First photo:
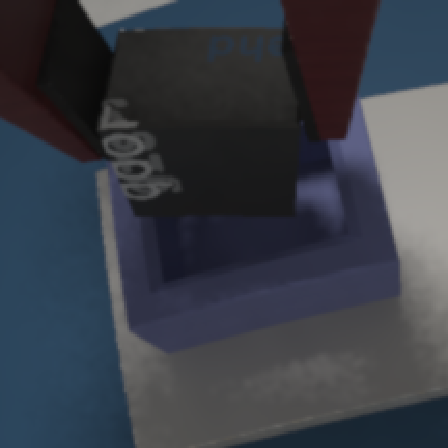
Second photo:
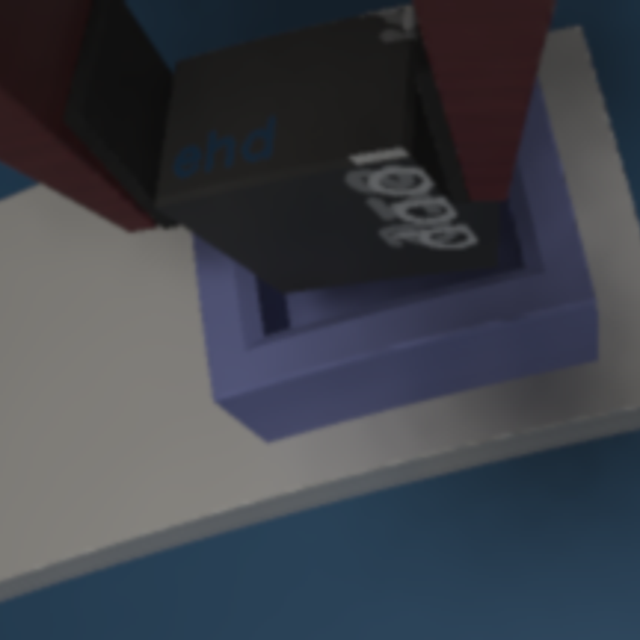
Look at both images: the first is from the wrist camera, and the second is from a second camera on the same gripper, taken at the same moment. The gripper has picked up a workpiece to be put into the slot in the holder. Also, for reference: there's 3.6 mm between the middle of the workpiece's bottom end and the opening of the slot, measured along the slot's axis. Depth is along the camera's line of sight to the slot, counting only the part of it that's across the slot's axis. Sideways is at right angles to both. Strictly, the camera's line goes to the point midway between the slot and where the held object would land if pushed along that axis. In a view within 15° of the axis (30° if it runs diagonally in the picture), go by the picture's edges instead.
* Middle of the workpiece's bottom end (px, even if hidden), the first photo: (218, 172)
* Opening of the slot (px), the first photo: (240, 193)
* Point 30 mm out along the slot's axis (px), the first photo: (191, 105)
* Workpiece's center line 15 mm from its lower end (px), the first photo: (211, 125)
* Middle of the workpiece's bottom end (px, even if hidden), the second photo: (392, 215)
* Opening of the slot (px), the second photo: (373, 211)
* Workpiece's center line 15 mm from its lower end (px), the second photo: (340, 160)
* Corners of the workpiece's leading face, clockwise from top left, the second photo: (300, 173), (497, 143), (494, 264), (291, 290)
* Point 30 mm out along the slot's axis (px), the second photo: (309, 75)
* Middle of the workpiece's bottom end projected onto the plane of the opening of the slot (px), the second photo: (397, 228)
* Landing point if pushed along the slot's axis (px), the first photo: (223, 181)
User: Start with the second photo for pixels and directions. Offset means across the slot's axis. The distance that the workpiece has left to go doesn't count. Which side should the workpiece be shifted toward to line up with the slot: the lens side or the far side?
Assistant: the far side
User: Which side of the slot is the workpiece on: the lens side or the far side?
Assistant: the lens side
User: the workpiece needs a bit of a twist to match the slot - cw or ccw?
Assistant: ccw
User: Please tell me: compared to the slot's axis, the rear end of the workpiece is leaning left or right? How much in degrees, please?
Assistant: 10 degrees left
